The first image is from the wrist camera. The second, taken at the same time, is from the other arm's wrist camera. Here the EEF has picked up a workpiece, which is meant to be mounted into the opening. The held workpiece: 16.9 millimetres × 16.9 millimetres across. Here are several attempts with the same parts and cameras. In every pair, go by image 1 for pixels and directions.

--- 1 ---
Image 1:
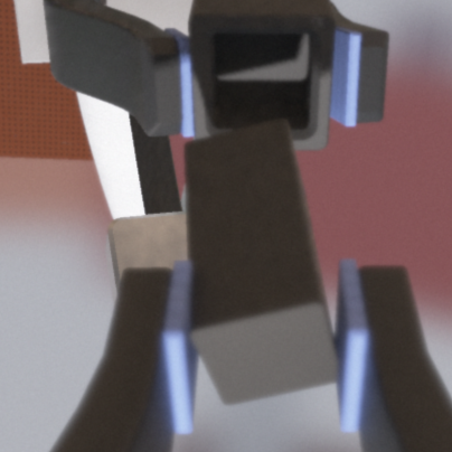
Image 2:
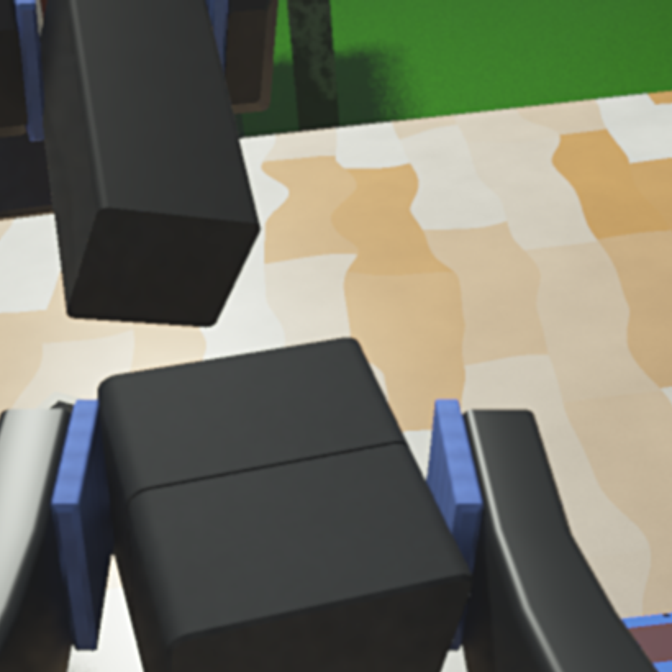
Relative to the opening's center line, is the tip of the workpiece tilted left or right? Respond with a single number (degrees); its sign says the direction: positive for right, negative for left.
-5

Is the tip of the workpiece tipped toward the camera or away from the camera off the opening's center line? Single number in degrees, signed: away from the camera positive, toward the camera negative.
-9

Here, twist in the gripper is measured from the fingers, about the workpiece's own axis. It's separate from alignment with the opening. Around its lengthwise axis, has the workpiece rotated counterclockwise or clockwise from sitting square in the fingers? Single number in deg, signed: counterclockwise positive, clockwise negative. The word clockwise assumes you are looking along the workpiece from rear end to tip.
13
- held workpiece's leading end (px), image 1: (247, 171)
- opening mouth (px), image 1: (261, 86)
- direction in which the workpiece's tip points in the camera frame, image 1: [-0.10, -0.74, 0.66]
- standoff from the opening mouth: 18.1 mm

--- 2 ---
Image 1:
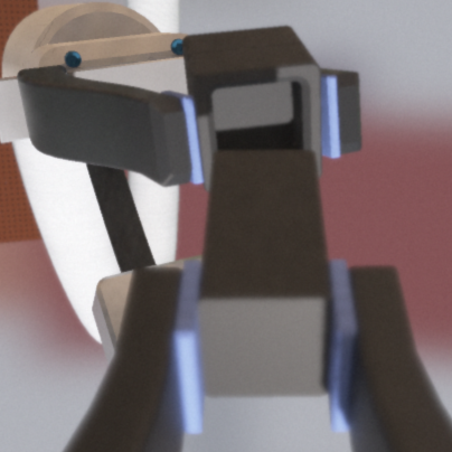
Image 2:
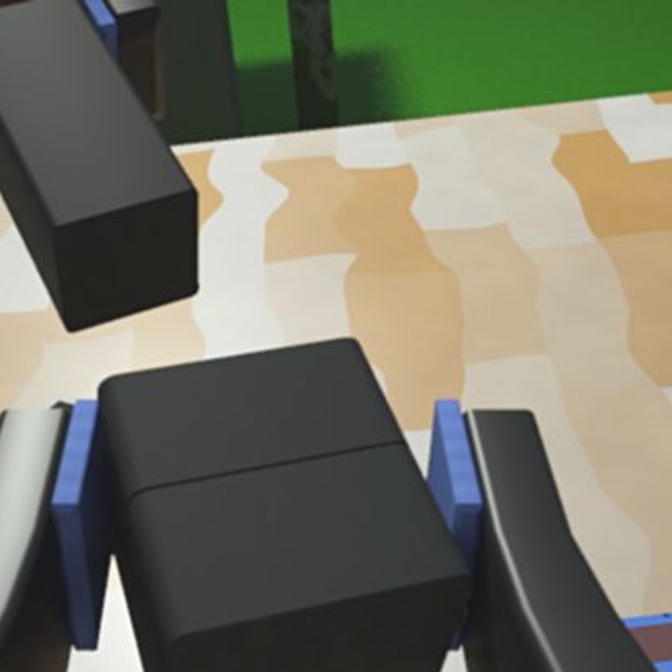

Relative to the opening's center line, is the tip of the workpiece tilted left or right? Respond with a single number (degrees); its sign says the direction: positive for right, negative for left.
10

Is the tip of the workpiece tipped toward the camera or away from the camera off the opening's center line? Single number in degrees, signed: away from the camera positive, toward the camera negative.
-1

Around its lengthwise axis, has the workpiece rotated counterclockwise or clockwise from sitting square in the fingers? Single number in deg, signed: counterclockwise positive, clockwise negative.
0
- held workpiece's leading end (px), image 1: (264, 195)
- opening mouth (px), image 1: (260, 131)
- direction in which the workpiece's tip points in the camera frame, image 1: [-0.02, -0.63, 0.78]
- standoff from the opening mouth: 28.2 mm

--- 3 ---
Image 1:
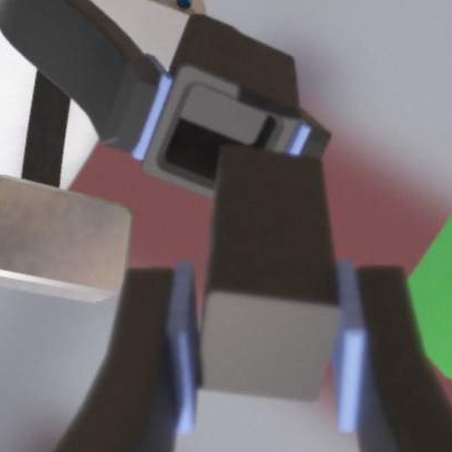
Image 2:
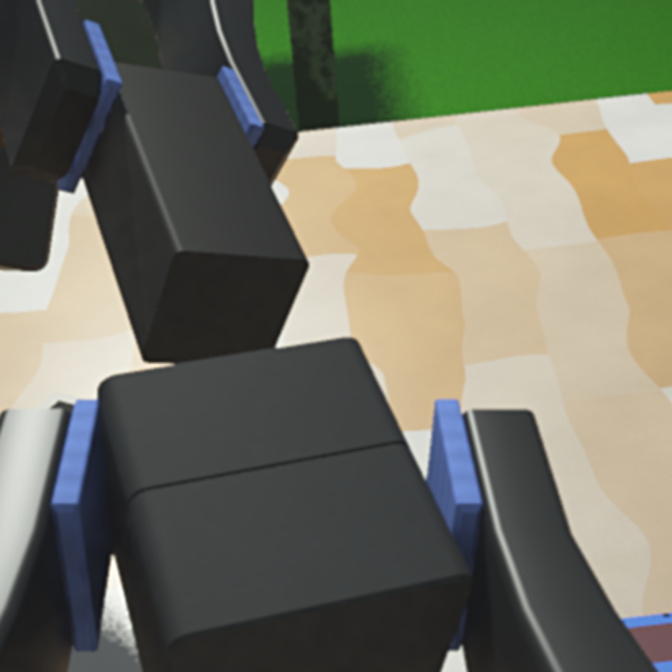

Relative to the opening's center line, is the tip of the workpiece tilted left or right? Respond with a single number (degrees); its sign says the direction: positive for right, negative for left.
0

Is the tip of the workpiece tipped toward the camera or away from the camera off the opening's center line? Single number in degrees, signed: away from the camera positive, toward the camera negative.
1

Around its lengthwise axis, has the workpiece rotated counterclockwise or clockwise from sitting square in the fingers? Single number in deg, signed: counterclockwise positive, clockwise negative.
-10
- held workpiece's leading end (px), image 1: (264, 195)
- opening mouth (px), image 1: (219, 143)
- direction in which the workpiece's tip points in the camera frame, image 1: [-0.02, -0.63, 0.78]
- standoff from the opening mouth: 24.9 mm

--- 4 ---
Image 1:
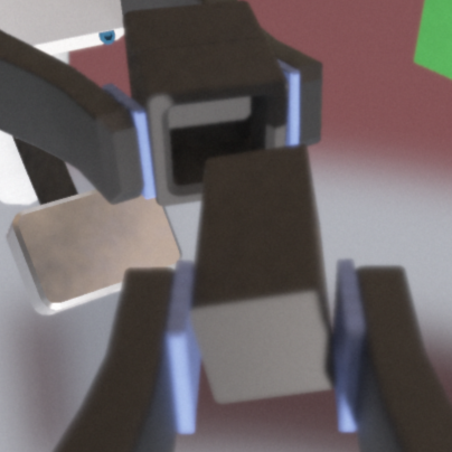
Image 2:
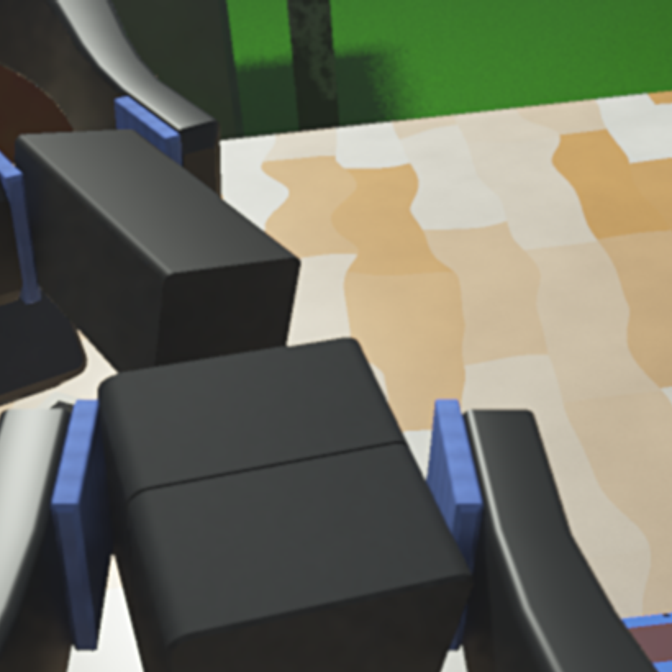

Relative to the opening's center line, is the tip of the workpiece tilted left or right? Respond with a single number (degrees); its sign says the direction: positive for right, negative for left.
11

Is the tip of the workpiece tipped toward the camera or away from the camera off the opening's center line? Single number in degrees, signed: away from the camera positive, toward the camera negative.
15

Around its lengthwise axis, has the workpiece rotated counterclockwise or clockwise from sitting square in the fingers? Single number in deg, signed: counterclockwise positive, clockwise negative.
10
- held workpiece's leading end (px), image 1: (264, 195)
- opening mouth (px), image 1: (220, 147)
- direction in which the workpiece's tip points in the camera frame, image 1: [-0.02, -0.63, 0.78]
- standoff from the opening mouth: 15.3 mm

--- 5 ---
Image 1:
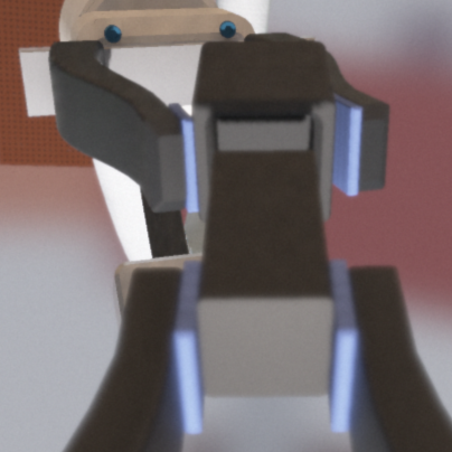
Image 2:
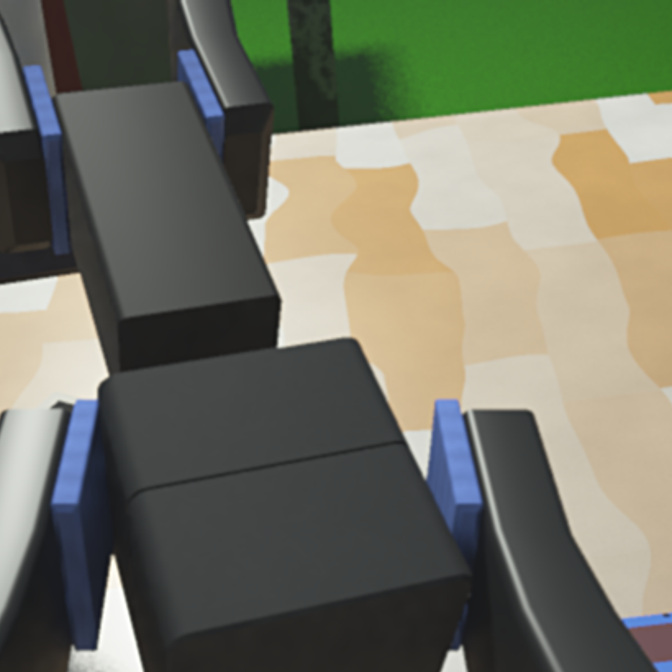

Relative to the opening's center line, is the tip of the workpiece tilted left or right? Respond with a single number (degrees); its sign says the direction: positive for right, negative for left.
0

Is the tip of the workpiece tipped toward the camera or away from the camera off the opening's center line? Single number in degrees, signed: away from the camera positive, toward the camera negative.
0

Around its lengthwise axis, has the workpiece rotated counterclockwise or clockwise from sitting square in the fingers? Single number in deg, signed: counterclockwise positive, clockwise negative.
0
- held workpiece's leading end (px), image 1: (264, 195)
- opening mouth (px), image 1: (264, 165)
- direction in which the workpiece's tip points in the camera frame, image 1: [-0.02, -0.63, 0.78]
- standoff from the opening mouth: 10.8 mm
